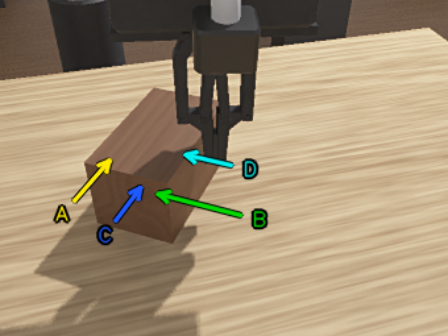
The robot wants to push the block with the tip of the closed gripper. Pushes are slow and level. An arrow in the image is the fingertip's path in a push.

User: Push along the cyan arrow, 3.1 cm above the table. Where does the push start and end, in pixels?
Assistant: From (231, 165) to (185, 154)

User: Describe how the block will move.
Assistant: It slides, and turns counterclockwise by about 10° (seen from above).
